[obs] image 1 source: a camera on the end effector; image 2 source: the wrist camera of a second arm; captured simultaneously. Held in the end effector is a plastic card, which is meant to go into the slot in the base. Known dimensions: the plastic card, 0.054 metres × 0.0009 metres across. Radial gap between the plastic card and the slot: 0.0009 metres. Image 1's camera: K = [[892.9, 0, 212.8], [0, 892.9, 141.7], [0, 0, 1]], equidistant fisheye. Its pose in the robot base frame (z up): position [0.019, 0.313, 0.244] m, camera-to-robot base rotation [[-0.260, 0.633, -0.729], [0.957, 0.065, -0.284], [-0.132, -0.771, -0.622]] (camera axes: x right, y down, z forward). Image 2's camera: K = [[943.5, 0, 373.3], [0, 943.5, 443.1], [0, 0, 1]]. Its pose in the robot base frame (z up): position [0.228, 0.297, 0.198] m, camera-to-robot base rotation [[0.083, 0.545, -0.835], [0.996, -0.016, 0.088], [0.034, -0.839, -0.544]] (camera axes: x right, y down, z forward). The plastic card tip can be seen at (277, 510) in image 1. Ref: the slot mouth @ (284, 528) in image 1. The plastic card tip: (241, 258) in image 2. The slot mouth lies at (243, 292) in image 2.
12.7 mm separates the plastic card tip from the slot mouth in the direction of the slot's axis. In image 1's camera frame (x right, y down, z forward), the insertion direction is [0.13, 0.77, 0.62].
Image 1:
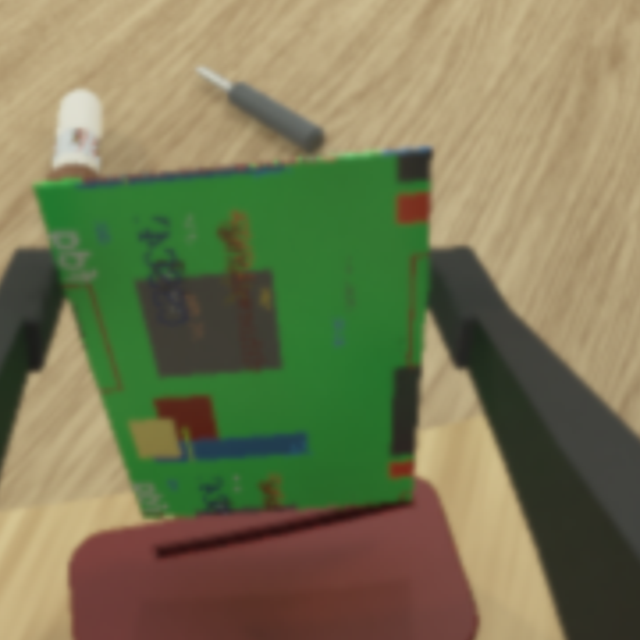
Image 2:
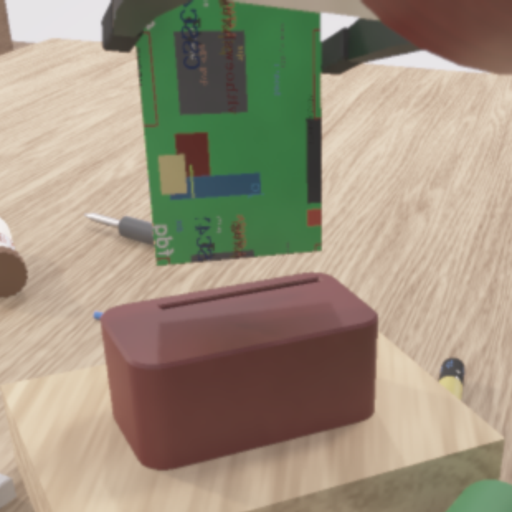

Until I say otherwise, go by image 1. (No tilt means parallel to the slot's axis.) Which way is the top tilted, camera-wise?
Away from the camera.
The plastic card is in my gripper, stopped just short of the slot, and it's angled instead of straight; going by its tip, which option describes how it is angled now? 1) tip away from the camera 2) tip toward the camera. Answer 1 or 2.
2
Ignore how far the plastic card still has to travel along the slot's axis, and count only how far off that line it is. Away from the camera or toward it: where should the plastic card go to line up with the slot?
Away from it
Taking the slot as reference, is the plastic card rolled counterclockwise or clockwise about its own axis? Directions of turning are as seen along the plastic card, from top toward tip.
Clockwise
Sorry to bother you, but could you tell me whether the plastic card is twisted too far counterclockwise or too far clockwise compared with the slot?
Clockwise
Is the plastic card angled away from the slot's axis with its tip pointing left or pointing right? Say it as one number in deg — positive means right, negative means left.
-1
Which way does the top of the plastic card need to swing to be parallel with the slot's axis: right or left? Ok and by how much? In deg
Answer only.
Left, 1°
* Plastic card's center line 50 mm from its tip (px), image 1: (255, 347)
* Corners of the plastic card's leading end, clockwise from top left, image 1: (150, 515), (405, 496), (405, 499), (149, 519)
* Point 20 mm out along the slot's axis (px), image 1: (277, 484)
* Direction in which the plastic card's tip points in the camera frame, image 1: [0.12, 0.81, 0.57]
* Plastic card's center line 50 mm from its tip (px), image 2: (233, 93)
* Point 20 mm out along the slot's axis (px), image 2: (240, 234)
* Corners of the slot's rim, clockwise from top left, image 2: (159, 305), (318, 277), (321, 280), (162, 308)
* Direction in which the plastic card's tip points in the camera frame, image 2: [-0.02, 0.87, 0.49]
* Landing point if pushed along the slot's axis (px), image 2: (243, 295)
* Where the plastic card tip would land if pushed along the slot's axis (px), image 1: (281, 537)
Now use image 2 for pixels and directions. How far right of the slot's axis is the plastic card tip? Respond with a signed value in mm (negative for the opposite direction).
-0.2
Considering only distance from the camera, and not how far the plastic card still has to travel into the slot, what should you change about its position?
Move it farther from the camera
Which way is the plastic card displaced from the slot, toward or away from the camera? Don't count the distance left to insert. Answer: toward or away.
toward
